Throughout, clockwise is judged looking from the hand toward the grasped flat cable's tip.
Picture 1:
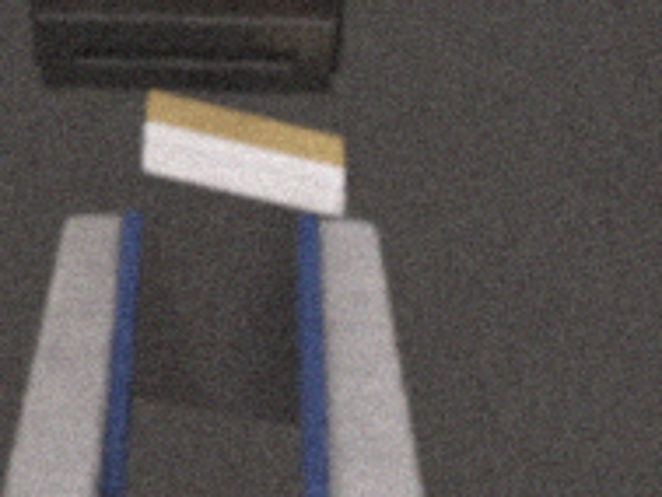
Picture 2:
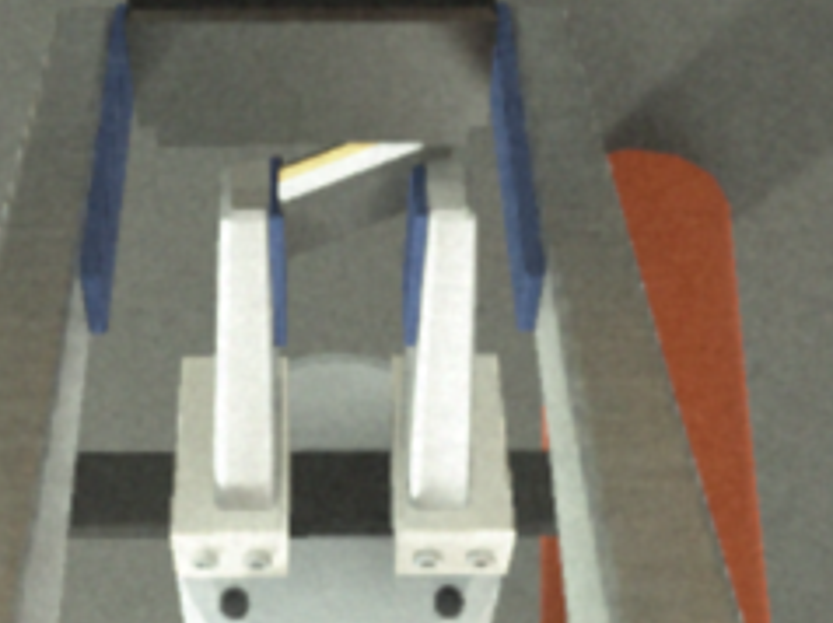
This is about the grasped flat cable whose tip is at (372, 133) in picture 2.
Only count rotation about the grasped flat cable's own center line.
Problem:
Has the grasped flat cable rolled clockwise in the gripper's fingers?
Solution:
Yes
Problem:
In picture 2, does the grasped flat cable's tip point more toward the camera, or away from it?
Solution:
Toward
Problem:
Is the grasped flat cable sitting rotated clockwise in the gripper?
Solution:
Yes
